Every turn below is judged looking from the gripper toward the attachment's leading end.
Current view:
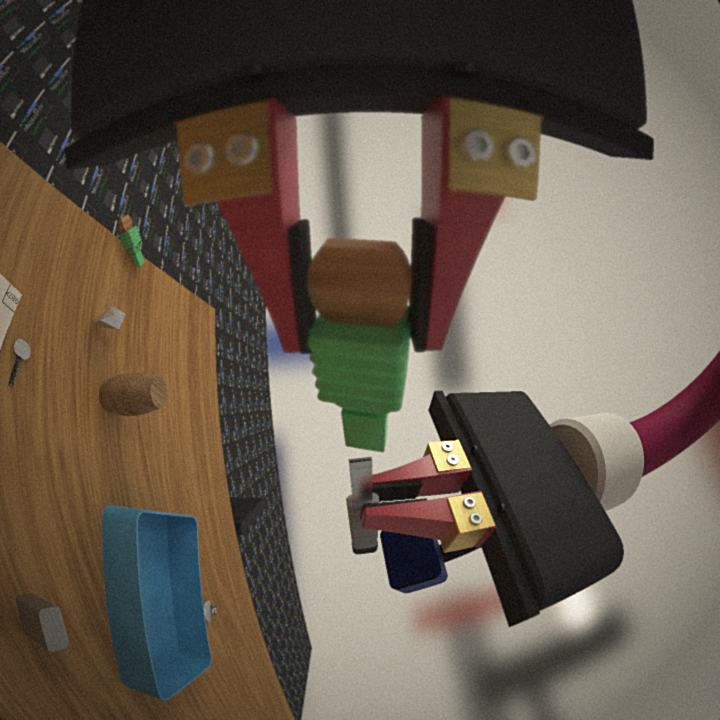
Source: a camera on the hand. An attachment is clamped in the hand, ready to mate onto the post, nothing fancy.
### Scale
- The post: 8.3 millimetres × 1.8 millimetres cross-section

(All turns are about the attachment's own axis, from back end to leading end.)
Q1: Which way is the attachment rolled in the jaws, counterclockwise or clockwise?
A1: Clockwise
